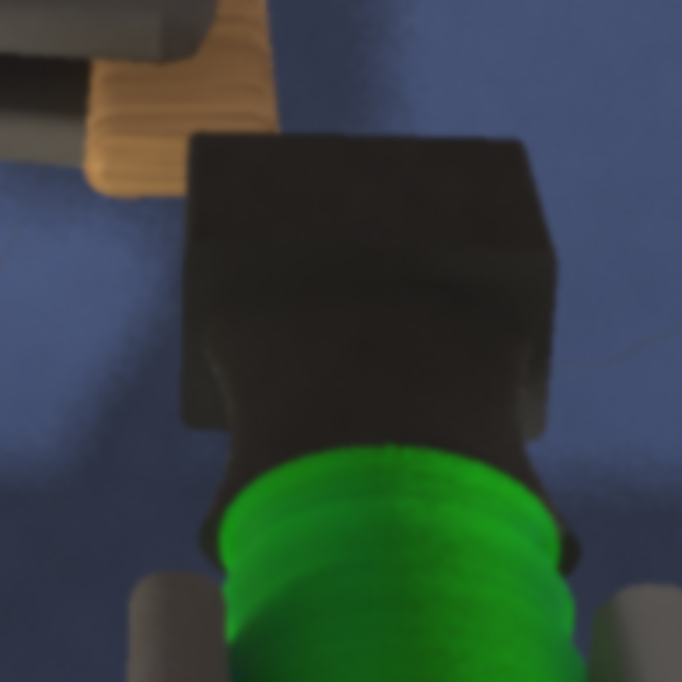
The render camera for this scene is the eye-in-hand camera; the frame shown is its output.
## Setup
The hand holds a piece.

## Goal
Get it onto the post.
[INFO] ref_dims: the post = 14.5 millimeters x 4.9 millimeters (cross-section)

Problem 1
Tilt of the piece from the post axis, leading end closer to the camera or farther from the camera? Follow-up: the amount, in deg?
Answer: 0 deg

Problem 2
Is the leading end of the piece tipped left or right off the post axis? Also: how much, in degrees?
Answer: right, 1 deg

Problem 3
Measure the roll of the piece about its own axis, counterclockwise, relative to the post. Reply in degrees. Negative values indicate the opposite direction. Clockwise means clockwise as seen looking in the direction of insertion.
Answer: -1

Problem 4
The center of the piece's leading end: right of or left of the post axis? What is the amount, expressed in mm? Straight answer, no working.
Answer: right, 12 mm

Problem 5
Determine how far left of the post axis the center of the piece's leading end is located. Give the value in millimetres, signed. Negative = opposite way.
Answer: -12

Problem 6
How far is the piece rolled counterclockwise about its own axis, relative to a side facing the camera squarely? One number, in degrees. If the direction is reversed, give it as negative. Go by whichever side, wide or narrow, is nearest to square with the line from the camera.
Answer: -8

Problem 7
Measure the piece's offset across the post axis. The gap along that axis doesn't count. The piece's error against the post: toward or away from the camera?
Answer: Away

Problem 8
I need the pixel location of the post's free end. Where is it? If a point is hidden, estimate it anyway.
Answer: (183, 173)

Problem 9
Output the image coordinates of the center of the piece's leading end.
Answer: (352, 221)

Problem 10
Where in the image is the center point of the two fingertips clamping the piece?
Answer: (404, 681)

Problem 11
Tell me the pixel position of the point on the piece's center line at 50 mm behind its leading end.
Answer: (401, 661)

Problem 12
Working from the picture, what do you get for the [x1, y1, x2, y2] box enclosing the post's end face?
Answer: [101, 157, 265, 188]

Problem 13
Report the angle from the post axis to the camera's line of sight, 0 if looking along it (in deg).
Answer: 25 deg

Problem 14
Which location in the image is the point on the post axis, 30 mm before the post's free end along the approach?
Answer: (185, 379)

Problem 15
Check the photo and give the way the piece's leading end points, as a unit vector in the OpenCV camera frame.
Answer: [0.09, -0.35, 0.93]

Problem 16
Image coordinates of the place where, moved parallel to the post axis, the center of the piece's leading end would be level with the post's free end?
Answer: (346, 184)

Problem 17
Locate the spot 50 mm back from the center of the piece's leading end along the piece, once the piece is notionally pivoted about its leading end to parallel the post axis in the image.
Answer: (422, 654)

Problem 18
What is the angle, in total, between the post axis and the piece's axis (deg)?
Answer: 1 deg
